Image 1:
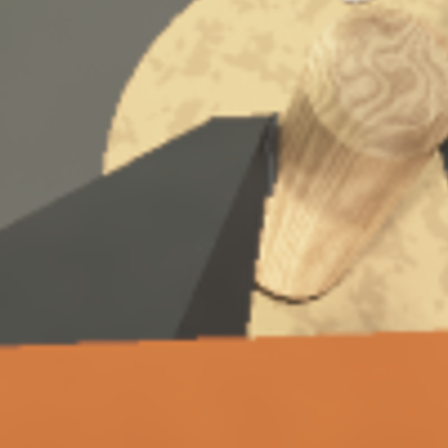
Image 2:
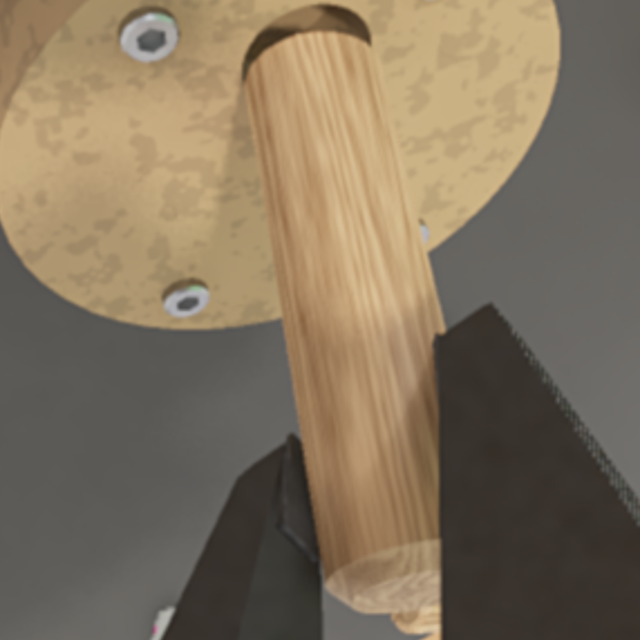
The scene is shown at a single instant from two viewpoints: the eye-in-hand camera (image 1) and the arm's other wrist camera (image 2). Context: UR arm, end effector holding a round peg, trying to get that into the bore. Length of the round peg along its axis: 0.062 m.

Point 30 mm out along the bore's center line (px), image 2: (402, 248)
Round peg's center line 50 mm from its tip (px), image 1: (366, 117)
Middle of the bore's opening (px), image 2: (307, 58)
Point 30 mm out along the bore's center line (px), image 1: (280, 176)
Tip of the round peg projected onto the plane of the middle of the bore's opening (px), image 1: (295, 246)
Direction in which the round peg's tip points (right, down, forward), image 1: [-0.19, 0.40, 0.90]
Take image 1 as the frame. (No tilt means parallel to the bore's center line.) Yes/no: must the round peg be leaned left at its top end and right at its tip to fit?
yes
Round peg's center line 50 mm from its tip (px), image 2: (391, 466)
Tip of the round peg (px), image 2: (311, 66)
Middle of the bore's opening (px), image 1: (295, 246)
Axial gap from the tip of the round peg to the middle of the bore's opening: 1.4 mm
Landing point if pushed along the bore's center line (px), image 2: (307, 58)
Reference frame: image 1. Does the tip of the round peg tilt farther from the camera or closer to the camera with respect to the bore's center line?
Farther
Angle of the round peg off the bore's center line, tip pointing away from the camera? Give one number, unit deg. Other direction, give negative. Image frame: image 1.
+3
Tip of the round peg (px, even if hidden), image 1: (294, 243)
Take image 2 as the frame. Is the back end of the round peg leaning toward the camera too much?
No
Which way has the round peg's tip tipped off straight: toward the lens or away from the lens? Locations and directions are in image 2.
Toward the lens, by 2°.
